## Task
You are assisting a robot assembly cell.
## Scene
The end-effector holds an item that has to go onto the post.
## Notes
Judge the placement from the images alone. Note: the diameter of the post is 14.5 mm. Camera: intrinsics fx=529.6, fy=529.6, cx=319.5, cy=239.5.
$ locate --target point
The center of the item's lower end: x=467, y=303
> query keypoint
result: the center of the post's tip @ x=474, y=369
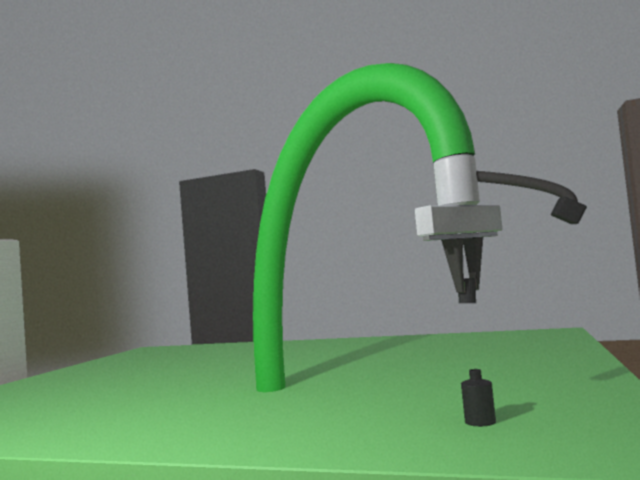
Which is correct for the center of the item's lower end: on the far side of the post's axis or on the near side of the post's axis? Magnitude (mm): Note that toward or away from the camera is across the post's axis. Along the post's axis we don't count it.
Unclear from this view: somewhere between 7 mm to the near side and 17 mm to the far side. I'd look again from closer, or from another side.
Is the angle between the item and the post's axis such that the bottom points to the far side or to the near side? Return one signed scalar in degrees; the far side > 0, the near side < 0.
-4.5
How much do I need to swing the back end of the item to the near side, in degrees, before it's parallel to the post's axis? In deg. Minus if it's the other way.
4.5
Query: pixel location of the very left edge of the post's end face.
x=468, y=370
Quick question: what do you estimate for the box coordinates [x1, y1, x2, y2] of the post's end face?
[468, 368, 481, 371]
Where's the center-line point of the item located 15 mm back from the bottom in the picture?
x=466, y=290
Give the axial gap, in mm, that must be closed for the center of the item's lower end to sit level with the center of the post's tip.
80 mm
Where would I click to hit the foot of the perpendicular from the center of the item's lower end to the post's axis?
x=467, y=303
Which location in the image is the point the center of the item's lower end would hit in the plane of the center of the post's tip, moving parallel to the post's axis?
x=474, y=370
